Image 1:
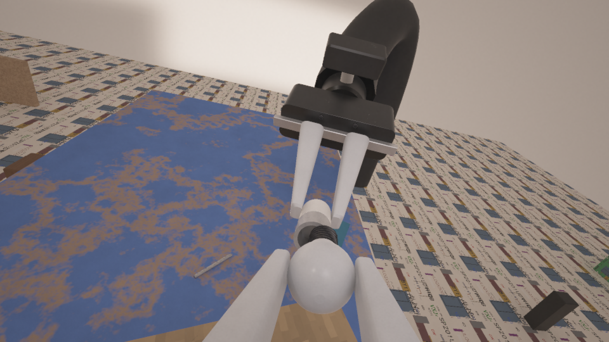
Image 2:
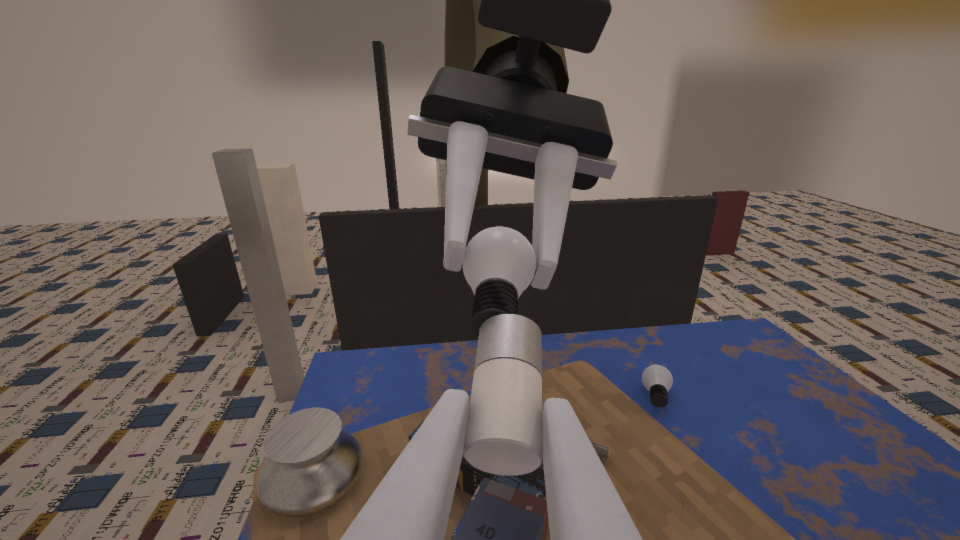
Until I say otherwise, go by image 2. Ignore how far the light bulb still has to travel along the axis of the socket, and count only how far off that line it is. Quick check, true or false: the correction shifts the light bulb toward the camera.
False

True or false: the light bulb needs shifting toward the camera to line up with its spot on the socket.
False

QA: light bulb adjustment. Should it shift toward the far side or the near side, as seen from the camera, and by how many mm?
Far side, 3 mm

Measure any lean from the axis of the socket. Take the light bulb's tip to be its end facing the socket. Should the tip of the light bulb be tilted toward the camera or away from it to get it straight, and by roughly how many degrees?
Away from the camera, 2°

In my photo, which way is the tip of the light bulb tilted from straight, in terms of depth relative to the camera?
Toward the camera

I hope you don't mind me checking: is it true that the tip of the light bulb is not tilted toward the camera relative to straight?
No

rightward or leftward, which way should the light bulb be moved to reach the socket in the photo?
rightward

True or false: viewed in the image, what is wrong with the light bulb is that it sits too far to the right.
False

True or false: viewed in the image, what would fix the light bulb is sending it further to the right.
True
